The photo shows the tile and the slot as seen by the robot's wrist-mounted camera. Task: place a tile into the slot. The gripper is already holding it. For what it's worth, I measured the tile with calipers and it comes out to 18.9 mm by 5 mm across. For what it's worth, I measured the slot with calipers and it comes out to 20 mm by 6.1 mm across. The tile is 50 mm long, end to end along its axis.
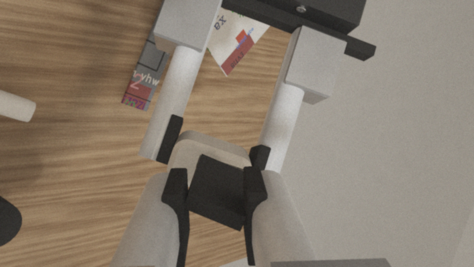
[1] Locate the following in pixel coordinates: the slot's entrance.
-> (219, 168)
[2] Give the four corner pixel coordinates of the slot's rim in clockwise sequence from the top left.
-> (200, 154), (243, 169), (238, 181), (195, 167)
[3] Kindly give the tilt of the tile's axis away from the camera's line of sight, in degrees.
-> 15.8°
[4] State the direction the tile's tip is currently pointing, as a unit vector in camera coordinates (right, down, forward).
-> [0.00, -0.18, 0.98]
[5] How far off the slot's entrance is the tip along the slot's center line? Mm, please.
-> 4.9 mm
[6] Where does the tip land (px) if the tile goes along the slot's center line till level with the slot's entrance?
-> (220, 164)
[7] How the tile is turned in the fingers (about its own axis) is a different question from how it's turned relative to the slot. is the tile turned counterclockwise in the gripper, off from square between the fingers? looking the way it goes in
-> no
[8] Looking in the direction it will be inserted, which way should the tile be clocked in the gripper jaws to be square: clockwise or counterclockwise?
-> Counterclockwise
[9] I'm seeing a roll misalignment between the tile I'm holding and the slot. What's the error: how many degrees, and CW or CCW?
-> 3.9° CW
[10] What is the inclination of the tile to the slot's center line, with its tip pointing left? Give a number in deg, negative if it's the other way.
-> -2.4
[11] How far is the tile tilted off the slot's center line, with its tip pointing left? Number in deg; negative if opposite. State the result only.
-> -2.4
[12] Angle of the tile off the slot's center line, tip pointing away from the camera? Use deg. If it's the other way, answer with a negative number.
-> 1.1
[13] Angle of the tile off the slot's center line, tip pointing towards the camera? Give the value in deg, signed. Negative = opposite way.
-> -1.1
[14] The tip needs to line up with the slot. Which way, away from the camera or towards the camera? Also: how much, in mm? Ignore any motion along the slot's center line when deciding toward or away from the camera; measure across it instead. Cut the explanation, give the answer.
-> away, 1.8 mm
